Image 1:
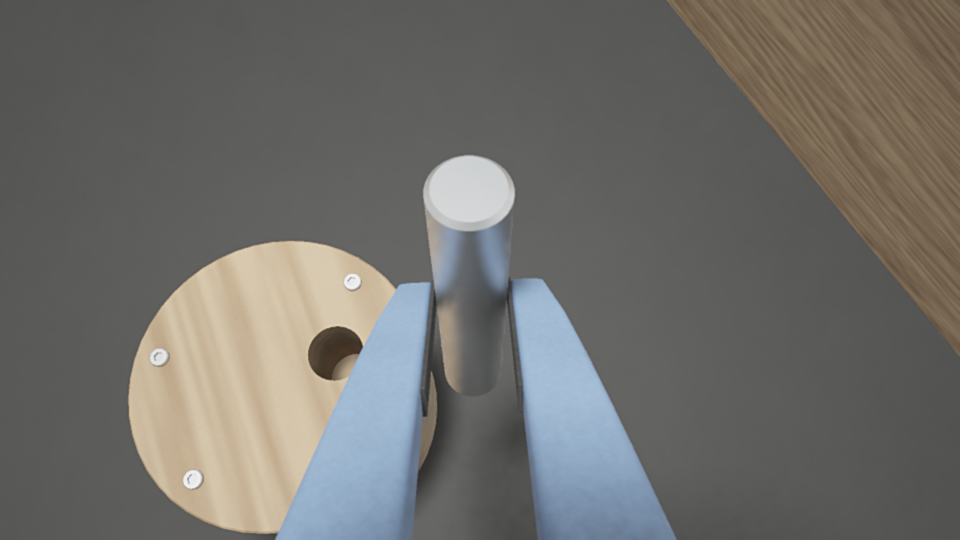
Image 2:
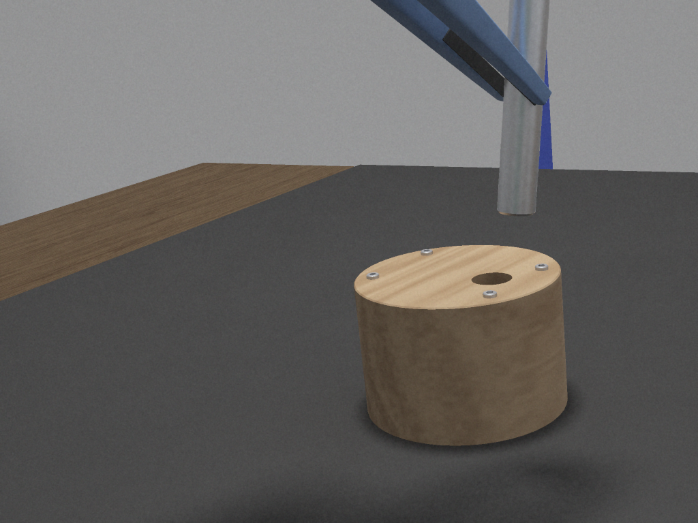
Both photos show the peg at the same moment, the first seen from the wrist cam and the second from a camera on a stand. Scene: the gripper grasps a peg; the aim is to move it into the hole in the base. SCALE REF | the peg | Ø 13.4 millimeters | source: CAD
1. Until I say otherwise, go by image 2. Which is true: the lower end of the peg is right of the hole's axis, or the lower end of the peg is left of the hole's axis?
Right

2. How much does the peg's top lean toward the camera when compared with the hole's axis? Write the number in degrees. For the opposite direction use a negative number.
-4

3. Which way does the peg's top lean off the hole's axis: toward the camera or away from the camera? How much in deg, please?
4° away

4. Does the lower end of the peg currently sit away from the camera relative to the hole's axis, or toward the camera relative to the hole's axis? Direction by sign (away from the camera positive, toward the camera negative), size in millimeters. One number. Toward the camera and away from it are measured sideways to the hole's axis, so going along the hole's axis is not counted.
-41.2

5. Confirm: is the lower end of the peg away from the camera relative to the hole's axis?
No

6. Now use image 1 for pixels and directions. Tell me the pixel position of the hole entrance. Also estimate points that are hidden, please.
(335, 353)

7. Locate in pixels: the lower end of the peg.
(473, 370)

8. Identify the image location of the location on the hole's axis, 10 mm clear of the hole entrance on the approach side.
(328, 344)

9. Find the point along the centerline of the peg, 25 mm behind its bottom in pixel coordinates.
(472, 327)

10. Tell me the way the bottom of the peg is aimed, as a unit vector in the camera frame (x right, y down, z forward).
[-0.01, 0.47, 0.88]

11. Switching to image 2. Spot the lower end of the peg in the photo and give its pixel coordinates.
(516, 213)

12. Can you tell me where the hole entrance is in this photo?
(491, 278)

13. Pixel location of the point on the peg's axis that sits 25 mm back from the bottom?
(520, 141)

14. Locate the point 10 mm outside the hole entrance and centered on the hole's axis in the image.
(490, 254)

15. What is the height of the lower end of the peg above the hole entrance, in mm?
36.5

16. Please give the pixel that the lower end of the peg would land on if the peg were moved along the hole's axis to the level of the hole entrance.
(522, 311)

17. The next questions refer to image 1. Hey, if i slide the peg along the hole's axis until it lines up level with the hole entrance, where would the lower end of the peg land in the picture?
(475, 398)

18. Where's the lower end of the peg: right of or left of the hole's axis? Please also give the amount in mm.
40.5 mm right

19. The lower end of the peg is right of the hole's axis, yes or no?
Yes
